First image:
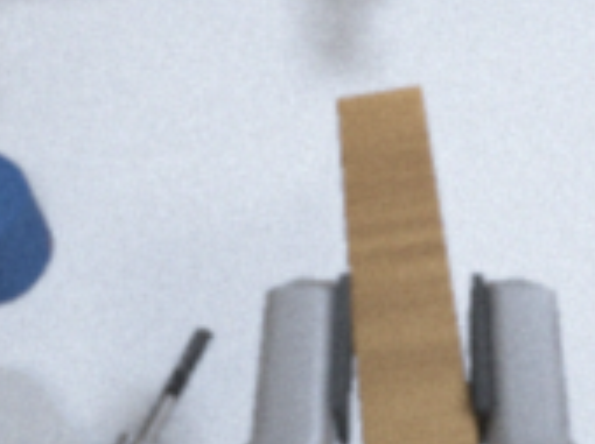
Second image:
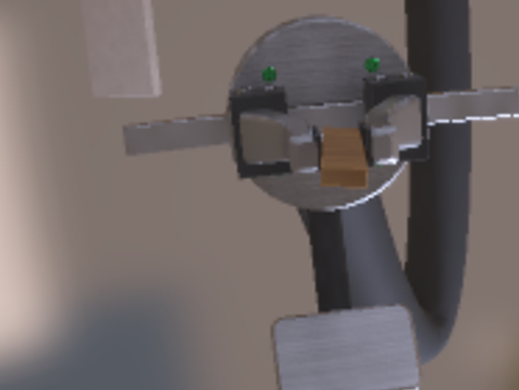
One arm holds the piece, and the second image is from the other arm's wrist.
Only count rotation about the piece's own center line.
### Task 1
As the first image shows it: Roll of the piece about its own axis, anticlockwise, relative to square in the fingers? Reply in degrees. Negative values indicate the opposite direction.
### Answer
7
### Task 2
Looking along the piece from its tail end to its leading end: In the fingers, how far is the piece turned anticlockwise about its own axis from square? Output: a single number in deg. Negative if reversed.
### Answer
7
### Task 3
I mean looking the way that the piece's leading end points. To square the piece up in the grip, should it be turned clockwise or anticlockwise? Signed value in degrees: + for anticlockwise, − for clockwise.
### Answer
-7
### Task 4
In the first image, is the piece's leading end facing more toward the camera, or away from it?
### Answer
Away
